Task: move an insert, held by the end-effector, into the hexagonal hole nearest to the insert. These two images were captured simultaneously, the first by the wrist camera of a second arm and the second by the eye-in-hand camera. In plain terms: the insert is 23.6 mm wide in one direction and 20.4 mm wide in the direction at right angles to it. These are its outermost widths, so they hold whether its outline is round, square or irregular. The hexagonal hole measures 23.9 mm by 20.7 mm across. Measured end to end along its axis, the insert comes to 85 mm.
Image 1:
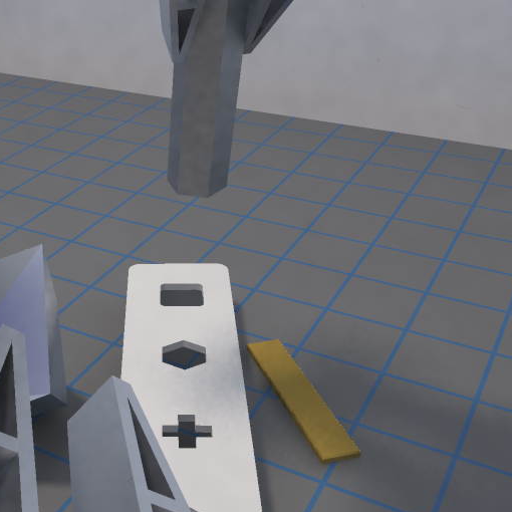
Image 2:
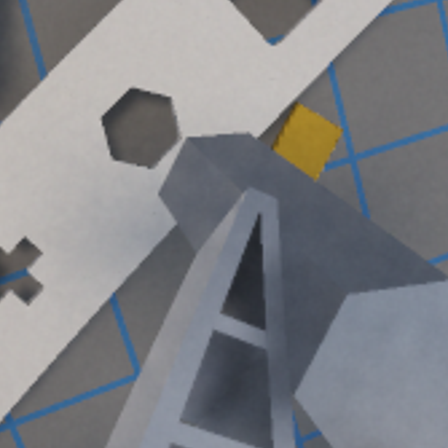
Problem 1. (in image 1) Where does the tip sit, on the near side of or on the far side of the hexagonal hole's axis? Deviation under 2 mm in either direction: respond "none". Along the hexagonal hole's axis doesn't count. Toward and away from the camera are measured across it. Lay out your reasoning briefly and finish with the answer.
Tip at [196, 183], hexagonal hole at [184, 354]
Gap along the axis ≈ 86.8 mm
Pushed straight in, it lands at [189, 360]
Its miss has a component of 6.2 px to the near side
Scale that way ≈ 1.26 px/mm
Offset = 6.2 / 1.26 = 4.9 mm
=> Near side
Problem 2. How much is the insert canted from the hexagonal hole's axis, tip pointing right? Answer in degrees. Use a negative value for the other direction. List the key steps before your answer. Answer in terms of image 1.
Tip at [196, 183]
50 mm back along its center line: [208, 51]
If it were straight, that would be at [202, 46]
The difference has a component of 6.4 px right
At about 2.91 px/mm, that's 6.4 / 2.91 = 2.2 mm
Its back end leans asin(2.2 / 50) = 3° that way, so its tip points left
=> -3
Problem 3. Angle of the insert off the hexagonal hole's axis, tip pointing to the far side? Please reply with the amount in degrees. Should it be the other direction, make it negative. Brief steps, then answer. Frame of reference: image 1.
Tip at [196, 183]
50 mm back along its center line: [208, 51]
If it were straight, that would be at [202, 46]
The difference has a component of 4.0 px to the near side
At about 0.76 px/mm, that's 4.0 / 0.76 = 5.3 mm
Its back end leans asin(5.3 / 50) = 6° that way, so its tip points to the far side
=> 6
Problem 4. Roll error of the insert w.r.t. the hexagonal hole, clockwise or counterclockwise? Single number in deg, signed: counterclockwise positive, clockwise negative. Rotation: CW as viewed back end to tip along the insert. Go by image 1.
19
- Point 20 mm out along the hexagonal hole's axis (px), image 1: [185, 318]
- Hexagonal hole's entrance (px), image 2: [141, 128]
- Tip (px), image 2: [219, 188]
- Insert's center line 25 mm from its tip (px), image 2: [253, 223]
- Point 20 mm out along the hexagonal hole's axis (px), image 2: [156, 133]
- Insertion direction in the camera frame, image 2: [-0.43, -0.21, 0.88]
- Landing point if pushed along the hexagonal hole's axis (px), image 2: [135, 147]
